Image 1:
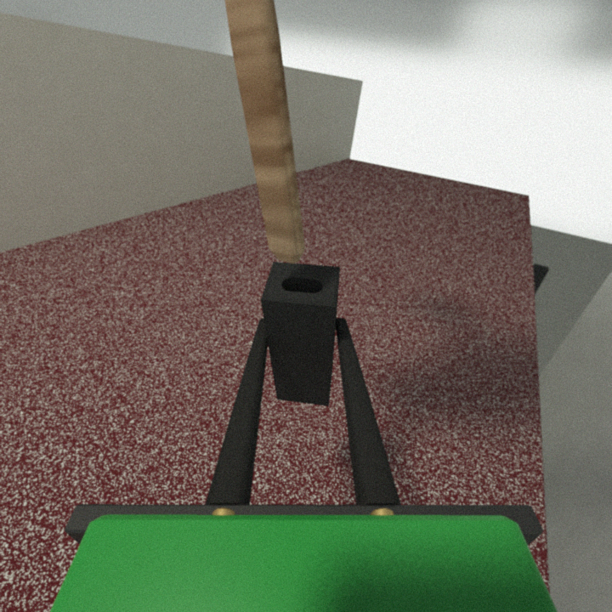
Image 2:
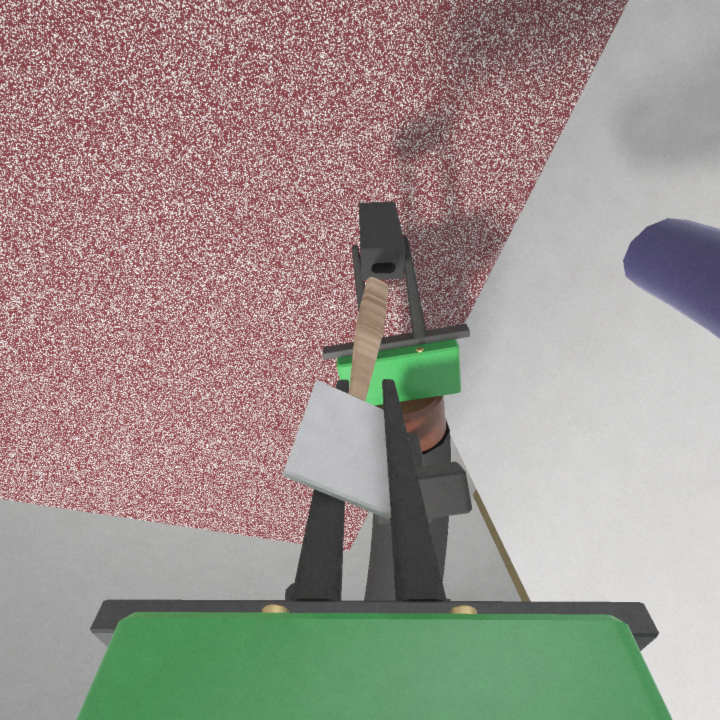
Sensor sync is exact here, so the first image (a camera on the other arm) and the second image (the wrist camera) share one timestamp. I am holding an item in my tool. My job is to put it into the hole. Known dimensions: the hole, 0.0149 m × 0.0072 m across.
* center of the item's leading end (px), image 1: [288, 259]
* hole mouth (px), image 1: [302, 285]
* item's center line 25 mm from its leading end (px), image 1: [276, 180]
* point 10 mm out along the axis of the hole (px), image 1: [301, 263]
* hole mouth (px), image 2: [383, 268]
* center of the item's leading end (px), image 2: [378, 282]
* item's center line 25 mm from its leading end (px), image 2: [375, 299]
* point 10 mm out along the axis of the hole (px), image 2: [384, 276]
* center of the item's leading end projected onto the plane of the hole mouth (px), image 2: [376, 271]
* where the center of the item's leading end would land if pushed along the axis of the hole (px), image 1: [290, 287]
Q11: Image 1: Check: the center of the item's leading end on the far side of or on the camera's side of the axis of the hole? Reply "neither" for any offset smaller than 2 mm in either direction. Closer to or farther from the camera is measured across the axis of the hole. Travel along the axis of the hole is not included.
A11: neither
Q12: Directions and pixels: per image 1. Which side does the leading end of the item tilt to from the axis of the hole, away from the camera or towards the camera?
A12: towards
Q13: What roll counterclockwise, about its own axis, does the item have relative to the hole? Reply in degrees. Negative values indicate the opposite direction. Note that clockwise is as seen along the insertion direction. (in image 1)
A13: -26
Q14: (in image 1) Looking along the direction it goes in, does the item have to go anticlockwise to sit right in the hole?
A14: Yes
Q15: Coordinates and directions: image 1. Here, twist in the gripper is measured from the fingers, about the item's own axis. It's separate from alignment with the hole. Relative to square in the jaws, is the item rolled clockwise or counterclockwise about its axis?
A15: clockwise
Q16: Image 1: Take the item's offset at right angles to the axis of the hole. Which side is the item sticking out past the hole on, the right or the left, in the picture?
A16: left
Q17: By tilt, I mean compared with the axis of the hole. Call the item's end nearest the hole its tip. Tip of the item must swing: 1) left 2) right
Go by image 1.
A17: 1
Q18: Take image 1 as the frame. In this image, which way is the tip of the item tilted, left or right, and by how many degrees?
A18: Right, 5 degrees
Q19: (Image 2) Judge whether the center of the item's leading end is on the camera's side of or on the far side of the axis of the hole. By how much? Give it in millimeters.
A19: 1.5 mm to the far side
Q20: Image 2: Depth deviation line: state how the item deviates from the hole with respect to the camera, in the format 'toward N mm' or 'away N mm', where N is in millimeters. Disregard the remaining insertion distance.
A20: away 1.5 mm
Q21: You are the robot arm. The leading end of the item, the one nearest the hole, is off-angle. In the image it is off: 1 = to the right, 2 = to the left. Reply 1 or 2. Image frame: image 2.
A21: 1
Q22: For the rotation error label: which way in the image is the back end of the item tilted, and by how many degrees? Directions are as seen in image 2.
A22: Left, 5°
